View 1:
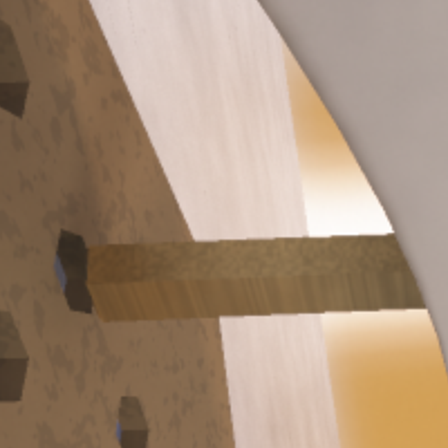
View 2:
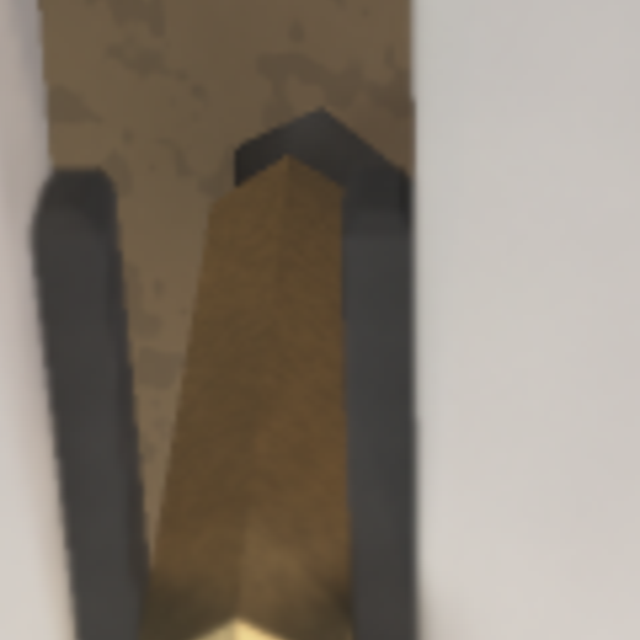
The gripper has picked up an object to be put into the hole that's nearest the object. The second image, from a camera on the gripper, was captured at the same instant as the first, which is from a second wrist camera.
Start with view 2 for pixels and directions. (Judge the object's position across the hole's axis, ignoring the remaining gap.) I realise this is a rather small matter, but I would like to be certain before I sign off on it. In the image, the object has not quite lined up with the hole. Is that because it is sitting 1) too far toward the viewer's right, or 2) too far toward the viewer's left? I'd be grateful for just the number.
2
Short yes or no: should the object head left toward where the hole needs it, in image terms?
No
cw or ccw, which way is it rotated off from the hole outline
ccw
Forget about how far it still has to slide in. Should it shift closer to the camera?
Yes
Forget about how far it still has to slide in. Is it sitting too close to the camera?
No
